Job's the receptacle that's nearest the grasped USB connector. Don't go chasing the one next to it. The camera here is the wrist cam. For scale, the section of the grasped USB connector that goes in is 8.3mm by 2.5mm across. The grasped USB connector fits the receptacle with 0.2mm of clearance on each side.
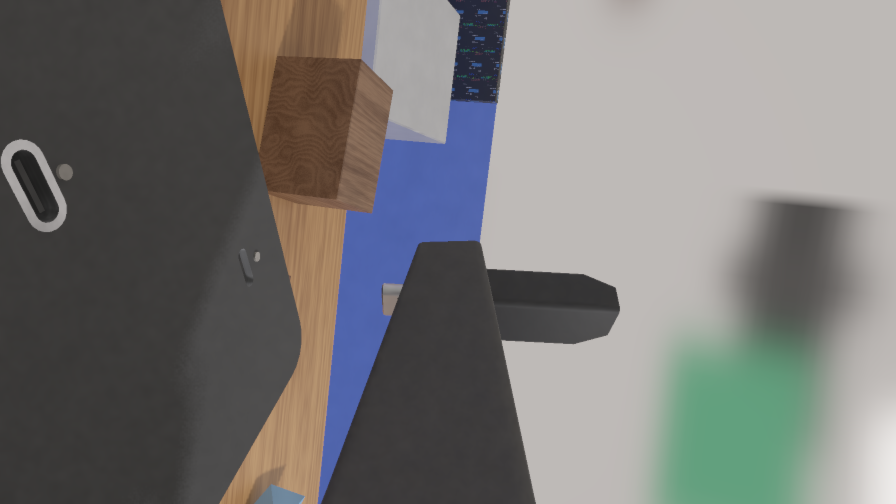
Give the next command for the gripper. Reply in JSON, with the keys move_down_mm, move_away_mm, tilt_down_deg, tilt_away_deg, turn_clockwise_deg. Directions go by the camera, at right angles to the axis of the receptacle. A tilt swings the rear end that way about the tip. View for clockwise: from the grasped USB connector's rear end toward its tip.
{"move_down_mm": -4.2, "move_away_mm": 4.9, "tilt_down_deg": 1, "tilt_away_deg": -11, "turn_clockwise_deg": 17}
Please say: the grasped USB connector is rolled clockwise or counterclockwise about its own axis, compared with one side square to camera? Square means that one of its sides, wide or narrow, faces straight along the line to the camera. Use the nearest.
clockwise
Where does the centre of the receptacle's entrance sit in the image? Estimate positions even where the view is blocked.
(246, 268)
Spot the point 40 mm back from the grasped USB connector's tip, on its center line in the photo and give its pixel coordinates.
(600, 311)
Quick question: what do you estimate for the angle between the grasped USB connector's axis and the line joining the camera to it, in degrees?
85 degrees
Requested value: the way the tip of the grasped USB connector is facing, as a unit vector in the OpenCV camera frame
[-1.00, -0.06, -0.02]
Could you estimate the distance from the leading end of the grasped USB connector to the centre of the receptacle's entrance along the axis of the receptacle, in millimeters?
30 mm
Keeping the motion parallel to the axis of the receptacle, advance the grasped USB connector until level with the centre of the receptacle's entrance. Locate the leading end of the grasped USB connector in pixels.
(230, 288)
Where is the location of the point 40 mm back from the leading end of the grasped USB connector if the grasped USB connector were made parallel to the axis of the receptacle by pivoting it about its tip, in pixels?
(609, 316)
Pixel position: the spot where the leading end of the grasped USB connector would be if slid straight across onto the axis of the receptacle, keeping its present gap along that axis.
(391, 277)
